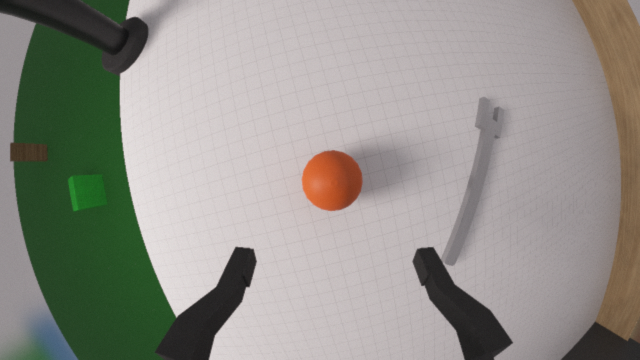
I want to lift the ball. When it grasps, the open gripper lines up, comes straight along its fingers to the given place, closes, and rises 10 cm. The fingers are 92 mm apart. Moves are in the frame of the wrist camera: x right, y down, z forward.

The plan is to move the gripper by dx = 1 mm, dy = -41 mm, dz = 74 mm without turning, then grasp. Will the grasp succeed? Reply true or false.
true

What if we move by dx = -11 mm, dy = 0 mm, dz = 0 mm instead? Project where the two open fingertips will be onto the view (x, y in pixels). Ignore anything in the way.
(237, 253) and (397, 256)

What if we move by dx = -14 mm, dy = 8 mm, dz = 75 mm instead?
(263, 236) and (366, 238)

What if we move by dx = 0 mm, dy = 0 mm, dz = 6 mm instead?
(258, 252) and (410, 252)

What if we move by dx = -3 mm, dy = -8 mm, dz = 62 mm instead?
(271, 221) and (382, 222)

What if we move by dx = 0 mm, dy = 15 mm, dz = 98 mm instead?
(282, 237) and (375, 238)

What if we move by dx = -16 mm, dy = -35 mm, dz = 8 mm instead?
(232, 192) and (388, 195)

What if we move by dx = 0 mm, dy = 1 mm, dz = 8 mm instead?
(259, 252) and (409, 252)

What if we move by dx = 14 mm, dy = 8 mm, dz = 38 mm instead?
(288, 250) and (410, 248)
